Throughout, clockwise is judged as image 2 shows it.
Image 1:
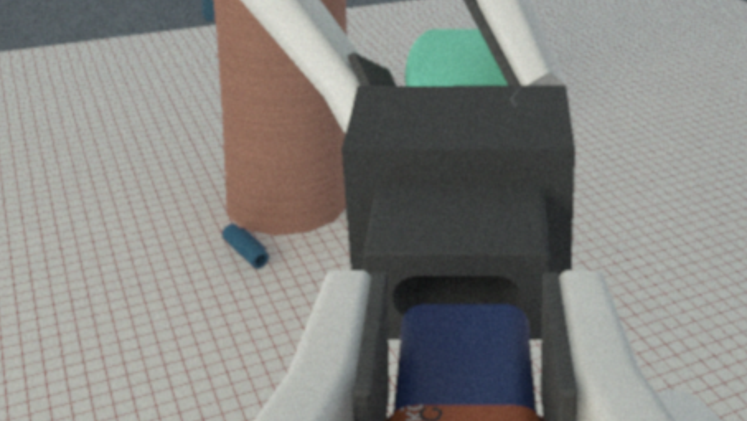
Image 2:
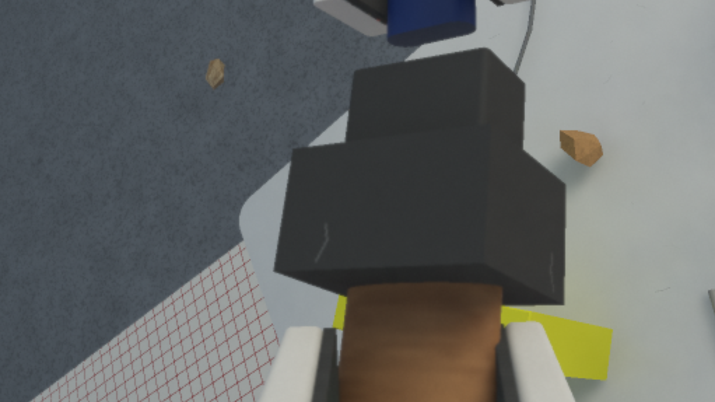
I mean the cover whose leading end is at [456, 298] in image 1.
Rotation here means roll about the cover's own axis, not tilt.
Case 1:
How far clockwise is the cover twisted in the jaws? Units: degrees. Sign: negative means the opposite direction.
-30.5
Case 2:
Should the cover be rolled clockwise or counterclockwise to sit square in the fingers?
Clockwise
